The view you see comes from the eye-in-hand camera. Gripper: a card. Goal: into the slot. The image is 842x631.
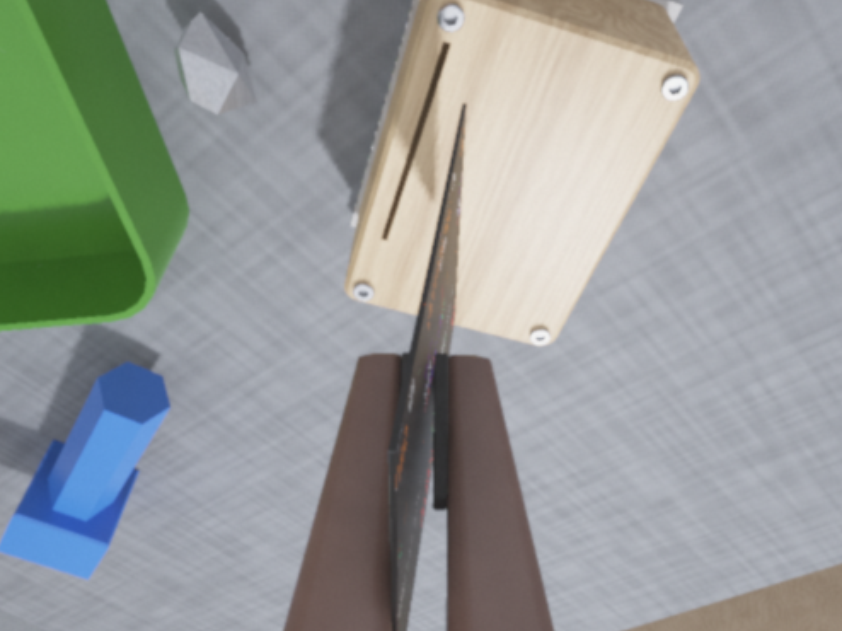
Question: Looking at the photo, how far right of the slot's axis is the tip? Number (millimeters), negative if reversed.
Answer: 11
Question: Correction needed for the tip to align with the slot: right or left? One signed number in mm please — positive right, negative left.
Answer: -11
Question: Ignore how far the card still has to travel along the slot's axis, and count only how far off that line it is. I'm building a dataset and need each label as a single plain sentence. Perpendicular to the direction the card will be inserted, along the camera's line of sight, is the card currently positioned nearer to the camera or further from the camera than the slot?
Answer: It is positioned further from the camera.
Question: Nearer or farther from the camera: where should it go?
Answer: nearer
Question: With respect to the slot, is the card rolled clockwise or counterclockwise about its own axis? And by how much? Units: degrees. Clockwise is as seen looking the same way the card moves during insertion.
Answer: counterclockwise, 15 degrees
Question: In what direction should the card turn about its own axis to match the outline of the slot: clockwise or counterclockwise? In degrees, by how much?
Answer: clockwise, 15 degrees
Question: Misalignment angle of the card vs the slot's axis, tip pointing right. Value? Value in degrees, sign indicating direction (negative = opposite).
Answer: 5
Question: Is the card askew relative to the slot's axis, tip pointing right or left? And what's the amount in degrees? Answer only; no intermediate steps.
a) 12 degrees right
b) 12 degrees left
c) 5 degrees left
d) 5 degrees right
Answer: d
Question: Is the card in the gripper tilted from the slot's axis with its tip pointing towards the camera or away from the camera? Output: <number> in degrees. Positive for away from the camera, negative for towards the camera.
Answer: 1
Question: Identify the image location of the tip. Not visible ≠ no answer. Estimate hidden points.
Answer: (458, 220)
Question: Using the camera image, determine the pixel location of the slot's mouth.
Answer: (412, 150)
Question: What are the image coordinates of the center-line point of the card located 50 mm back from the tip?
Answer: (429, 387)
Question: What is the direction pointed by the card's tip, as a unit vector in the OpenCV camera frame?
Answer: [0.13, -0.62, 0.78]
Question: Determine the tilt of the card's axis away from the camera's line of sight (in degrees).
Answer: 34 degrees
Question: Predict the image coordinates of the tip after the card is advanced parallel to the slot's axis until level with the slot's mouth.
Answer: (459, 163)
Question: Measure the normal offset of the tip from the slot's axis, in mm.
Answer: 12 mm
